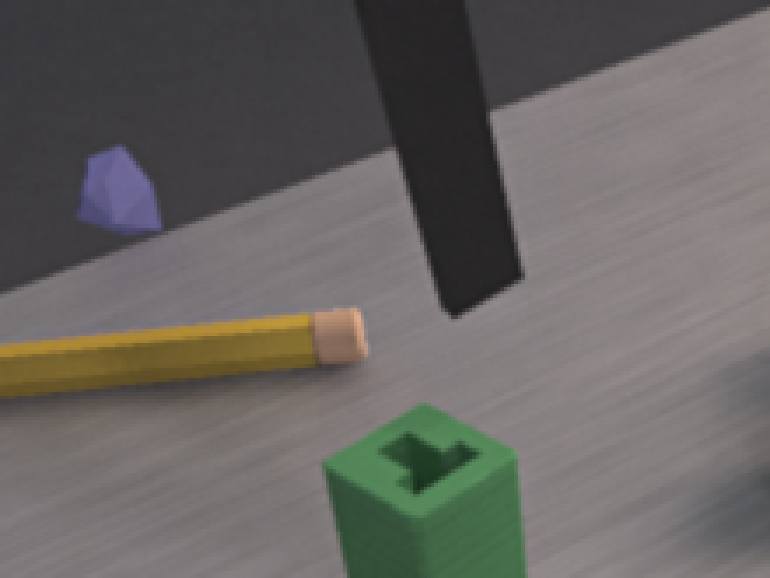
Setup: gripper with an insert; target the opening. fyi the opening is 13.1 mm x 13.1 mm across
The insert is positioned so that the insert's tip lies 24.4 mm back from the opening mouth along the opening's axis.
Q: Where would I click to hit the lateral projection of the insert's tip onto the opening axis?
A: (394, 300)
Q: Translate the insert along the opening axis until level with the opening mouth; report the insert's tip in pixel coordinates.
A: (484, 440)
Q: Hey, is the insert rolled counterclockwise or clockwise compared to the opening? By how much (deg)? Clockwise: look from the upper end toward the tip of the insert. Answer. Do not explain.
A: 12.9° clockwise
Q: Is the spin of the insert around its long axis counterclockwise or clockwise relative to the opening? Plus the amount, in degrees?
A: 12.9° clockwise
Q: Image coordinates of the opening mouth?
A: (418, 456)
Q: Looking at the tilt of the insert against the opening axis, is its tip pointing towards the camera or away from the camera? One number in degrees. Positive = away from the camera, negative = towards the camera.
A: +7.5
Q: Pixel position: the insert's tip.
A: (468, 283)
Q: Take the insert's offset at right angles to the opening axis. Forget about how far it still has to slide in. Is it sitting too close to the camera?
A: No
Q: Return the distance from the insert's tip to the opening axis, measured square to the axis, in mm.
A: 10
